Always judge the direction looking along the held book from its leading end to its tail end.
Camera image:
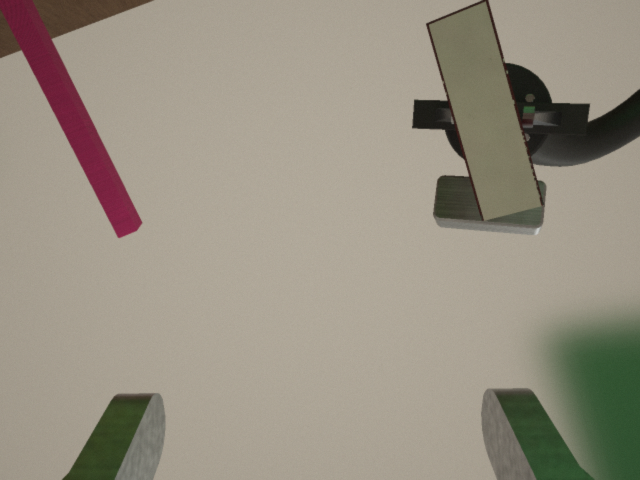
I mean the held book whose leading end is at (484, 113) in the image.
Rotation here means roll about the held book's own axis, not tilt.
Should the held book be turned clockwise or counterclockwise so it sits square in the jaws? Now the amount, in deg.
21° clockwise
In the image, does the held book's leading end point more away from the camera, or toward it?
Toward
